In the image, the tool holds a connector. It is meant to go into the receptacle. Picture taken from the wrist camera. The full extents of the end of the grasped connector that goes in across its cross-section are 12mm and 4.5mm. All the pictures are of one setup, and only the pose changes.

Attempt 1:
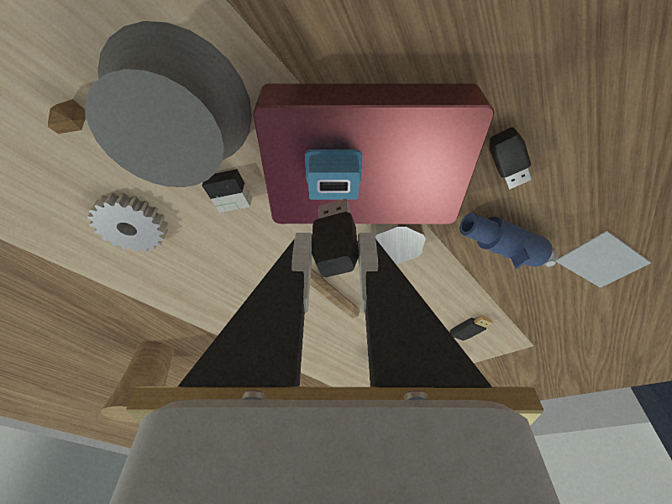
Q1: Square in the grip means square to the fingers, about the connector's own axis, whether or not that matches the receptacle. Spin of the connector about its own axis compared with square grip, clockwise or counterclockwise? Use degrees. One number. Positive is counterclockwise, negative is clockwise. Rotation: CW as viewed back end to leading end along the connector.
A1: 18
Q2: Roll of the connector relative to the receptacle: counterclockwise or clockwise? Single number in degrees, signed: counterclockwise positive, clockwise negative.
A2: 18
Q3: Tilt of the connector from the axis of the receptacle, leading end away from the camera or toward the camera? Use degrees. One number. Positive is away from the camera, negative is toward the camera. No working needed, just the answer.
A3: 4
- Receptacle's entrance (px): (333, 186)
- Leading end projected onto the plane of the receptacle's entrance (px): (334, 181)

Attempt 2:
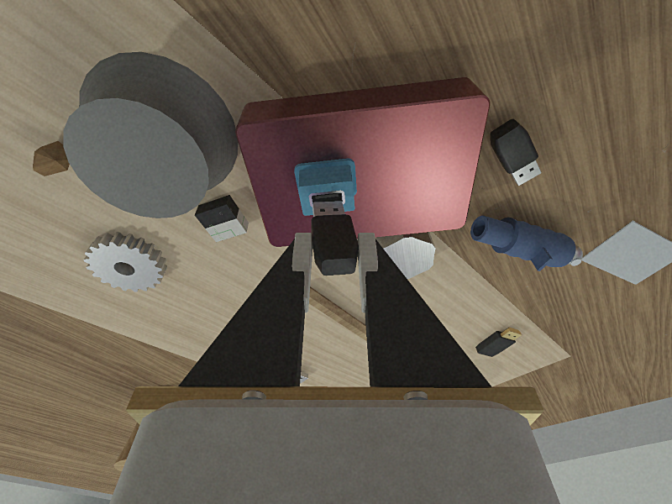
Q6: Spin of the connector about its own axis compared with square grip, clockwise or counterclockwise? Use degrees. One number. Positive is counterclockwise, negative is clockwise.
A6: -3
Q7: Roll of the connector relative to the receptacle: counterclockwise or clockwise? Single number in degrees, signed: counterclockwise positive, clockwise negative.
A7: -8
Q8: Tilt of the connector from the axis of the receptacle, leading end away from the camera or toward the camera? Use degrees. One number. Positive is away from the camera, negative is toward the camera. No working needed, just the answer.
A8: -1
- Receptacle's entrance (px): (327, 199)
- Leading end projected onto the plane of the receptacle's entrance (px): (326, 198)

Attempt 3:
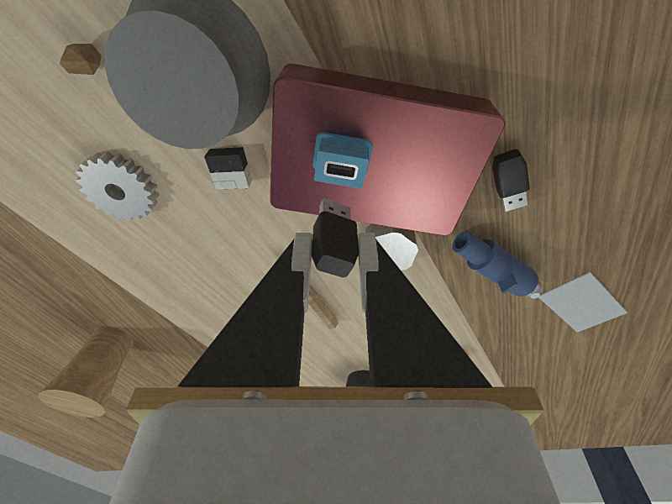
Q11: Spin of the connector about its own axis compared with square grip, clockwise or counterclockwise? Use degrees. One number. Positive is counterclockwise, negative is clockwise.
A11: -23
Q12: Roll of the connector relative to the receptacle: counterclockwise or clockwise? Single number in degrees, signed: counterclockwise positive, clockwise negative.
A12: -15
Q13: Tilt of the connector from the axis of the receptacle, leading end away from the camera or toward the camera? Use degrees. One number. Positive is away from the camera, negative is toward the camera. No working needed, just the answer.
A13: -1
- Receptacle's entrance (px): (340, 170)
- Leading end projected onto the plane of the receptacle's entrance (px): (338, 179)

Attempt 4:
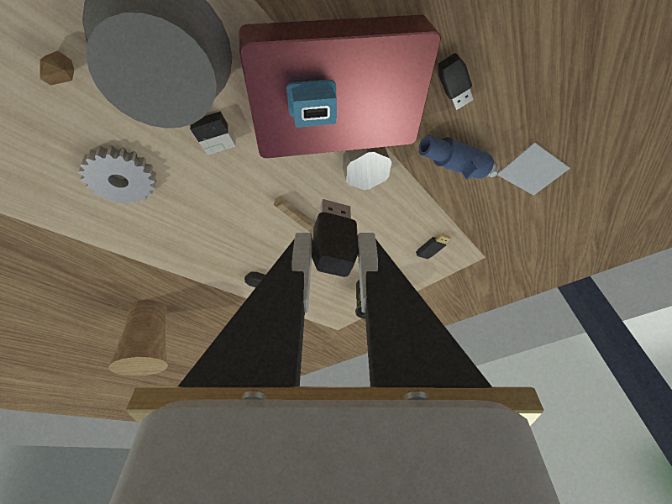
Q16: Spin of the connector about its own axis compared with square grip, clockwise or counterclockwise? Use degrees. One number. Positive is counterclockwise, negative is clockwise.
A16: -18
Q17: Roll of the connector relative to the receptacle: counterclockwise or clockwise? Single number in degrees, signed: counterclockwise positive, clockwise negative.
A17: -18
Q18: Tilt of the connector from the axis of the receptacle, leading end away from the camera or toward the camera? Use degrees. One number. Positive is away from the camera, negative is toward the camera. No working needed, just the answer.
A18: 12
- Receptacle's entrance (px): (315, 113)
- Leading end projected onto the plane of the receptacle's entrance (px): (312, 113)

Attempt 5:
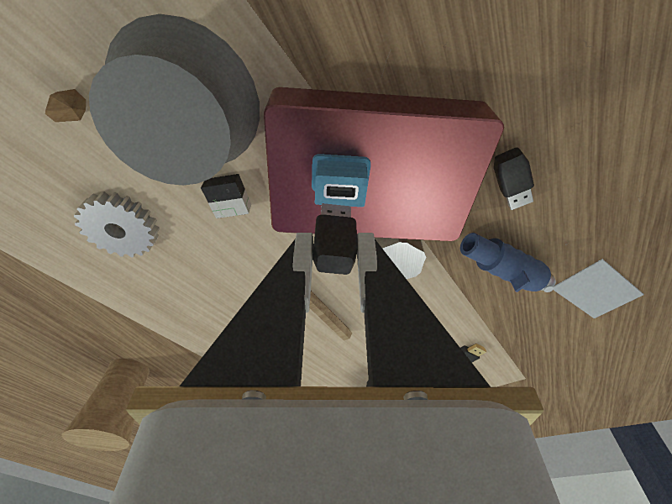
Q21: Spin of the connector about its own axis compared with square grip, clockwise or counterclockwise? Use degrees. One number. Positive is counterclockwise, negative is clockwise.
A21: -6
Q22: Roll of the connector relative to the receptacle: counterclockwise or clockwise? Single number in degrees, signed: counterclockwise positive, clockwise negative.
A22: -2
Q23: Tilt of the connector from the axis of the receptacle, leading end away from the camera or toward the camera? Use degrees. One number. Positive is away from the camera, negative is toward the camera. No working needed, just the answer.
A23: 3
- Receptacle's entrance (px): (340, 191)
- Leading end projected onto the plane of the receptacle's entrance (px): (335, 192)

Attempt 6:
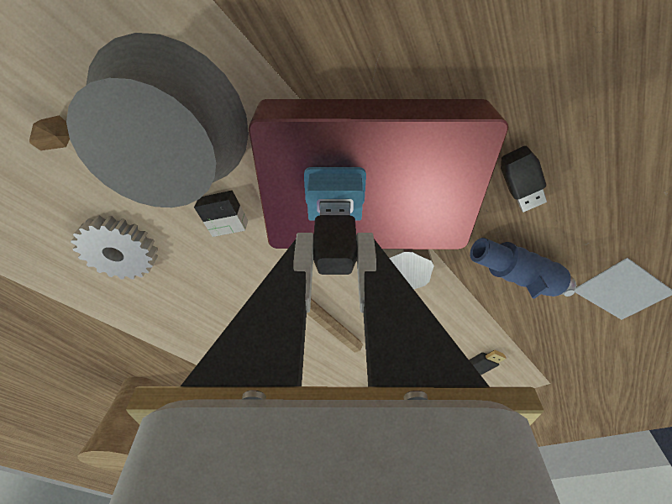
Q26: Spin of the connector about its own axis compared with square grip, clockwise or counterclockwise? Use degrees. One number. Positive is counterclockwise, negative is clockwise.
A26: 0
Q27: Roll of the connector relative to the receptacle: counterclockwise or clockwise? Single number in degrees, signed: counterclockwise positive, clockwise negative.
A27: 0
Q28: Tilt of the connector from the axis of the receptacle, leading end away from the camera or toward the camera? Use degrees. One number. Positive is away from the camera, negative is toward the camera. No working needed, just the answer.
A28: 0
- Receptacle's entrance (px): (335, 206)
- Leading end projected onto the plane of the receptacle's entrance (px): (335, 206)

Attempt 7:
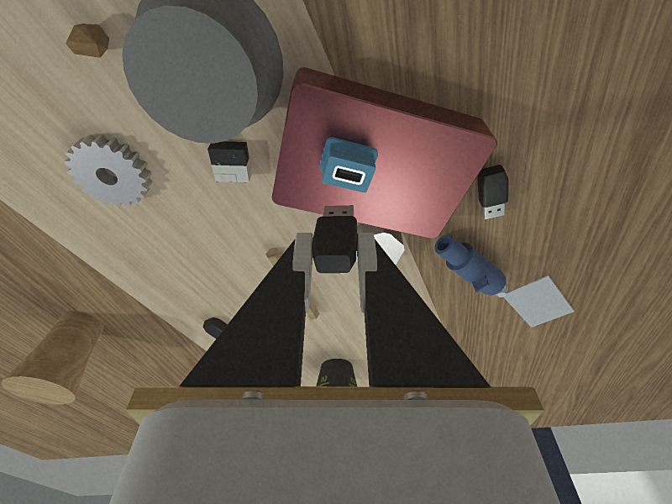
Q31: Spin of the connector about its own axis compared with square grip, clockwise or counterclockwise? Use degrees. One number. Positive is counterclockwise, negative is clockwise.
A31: 4
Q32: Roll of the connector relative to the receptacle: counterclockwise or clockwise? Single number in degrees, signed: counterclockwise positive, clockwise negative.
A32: 20
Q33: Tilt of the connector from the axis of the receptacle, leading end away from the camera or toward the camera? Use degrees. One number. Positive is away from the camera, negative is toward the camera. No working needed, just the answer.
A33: 5
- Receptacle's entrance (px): (348, 175)
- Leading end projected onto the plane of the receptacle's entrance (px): (339, 172)

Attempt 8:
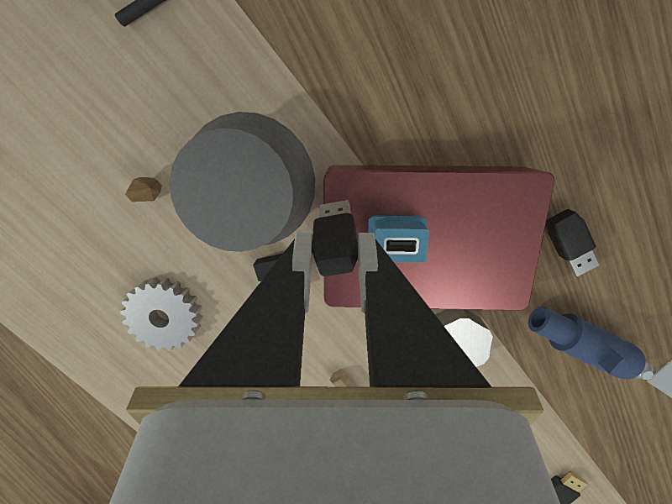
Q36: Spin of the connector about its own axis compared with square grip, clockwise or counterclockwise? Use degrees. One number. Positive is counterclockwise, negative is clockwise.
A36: 12
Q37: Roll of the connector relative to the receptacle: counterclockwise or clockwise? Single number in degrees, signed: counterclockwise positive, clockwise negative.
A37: 12
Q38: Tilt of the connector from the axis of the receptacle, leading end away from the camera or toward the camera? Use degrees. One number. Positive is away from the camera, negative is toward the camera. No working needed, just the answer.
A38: -23
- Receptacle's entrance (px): (401, 245)
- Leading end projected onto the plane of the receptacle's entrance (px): (335, 205)
